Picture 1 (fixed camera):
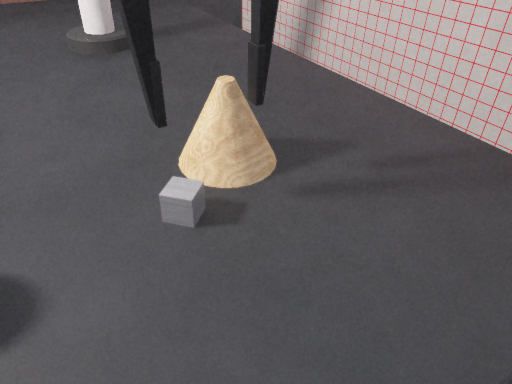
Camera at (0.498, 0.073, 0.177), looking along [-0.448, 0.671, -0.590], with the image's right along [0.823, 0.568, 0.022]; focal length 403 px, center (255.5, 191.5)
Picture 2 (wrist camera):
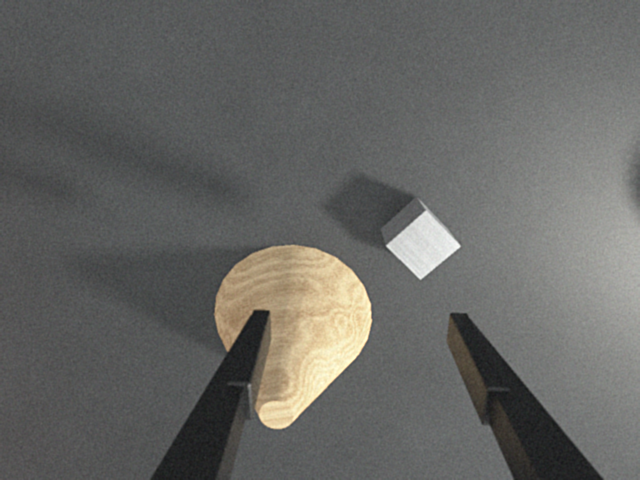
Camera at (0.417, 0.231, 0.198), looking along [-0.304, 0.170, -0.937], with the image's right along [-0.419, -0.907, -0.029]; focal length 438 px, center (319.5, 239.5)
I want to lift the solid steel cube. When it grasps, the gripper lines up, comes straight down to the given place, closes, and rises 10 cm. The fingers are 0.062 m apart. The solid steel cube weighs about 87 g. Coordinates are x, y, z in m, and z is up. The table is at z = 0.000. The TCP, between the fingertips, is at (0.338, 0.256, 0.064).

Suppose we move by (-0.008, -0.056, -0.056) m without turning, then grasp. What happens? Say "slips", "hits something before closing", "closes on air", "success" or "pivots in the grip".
hits something before closing

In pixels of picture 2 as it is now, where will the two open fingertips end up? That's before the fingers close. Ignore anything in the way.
(405, 231) and (542, 232)

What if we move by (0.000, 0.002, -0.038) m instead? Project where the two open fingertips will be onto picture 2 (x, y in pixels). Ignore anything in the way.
(278, 281) and (420, 283)

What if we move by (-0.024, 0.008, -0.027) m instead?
(288, 343) and (433, 346)

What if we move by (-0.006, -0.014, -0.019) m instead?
(316, 298) and (475, 301)

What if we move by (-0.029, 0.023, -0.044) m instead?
(267, 341) and (398, 343)

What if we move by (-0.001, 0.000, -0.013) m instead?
(276, 308) and (439, 311)

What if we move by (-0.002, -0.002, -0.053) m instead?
(292, 265) and (425, 267)

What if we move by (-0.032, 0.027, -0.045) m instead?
(263, 348) and (392, 350)
